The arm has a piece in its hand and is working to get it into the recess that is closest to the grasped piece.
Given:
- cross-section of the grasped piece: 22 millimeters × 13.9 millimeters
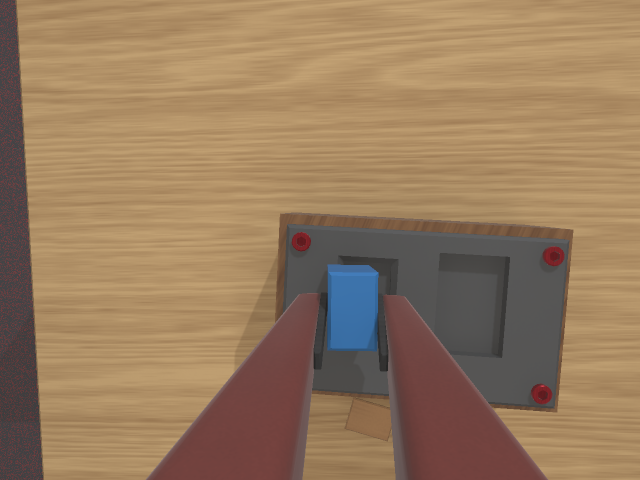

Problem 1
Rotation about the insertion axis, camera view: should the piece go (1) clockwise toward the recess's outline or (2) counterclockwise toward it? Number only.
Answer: 1
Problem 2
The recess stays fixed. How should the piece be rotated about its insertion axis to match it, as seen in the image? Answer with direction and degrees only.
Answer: clockwise 2 degrees
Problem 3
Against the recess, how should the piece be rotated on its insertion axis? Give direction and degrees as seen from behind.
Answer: Clockwise 2°
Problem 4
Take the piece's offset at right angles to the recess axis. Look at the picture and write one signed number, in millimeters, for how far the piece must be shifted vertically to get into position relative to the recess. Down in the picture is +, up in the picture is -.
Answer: +0.8 mm
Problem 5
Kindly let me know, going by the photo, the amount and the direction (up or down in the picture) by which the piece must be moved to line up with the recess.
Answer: Down, 0.8 mm
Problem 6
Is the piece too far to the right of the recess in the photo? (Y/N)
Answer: N
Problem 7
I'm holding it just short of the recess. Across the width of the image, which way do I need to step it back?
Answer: To the right.
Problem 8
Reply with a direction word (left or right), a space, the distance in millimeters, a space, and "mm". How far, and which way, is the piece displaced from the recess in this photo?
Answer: left 6.2 mm
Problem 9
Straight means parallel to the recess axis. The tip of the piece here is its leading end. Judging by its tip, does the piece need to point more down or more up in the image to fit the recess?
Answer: up
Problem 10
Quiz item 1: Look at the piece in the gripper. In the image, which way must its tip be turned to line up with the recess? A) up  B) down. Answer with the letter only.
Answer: A
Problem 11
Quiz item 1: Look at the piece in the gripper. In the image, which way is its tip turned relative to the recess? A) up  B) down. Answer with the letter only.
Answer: B
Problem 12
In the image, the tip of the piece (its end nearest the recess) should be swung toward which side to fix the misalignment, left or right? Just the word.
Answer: right
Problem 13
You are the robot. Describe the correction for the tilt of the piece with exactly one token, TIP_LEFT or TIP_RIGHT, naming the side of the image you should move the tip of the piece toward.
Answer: TIP_RIGHT
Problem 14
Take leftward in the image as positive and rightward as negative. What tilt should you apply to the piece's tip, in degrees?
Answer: -3°
